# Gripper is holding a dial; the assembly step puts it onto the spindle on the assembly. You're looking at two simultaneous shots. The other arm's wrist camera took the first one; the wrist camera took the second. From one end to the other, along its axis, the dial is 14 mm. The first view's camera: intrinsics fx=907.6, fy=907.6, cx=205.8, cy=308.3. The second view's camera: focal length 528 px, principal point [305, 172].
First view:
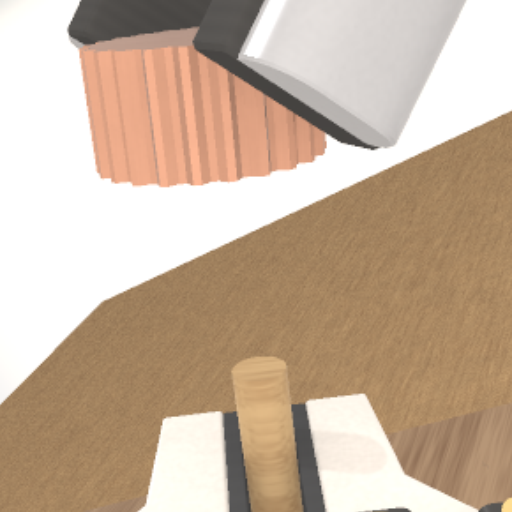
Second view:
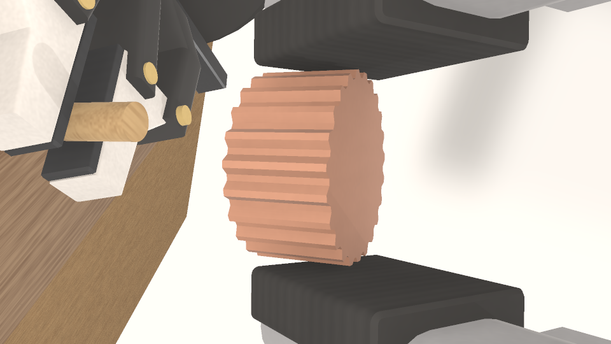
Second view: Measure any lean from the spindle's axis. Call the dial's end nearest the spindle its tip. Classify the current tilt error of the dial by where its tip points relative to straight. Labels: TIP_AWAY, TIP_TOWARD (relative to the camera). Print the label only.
TIP_AWAY
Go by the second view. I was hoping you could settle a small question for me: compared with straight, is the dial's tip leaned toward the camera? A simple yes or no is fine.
No
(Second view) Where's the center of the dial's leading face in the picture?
[270, 164]
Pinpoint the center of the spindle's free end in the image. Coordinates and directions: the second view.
[136, 121]
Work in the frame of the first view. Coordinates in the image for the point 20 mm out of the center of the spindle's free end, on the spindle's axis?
[238, 209]
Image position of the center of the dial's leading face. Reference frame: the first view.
[211, 158]
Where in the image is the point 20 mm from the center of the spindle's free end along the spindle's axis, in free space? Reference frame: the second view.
[244, 121]
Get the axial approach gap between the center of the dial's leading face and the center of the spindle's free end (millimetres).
24.8 mm
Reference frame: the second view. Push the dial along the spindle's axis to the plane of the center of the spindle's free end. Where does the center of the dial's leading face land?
[132, 160]
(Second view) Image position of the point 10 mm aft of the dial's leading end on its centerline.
[334, 167]
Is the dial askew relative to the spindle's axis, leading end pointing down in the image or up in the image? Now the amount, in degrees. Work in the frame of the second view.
0 degrees
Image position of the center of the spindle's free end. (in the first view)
[258, 368]
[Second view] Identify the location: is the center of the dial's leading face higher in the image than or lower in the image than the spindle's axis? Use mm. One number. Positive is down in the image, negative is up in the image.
6.4
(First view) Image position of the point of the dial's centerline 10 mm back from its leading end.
[202, 69]
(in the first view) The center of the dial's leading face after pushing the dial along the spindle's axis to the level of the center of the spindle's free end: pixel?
[237, 349]
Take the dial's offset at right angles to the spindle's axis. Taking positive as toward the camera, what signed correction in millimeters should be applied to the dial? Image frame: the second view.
-1.1 mm
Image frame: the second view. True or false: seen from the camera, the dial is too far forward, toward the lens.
True
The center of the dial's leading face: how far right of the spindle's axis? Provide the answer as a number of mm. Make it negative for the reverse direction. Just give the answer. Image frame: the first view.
-2.3
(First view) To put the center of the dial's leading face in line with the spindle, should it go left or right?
Right
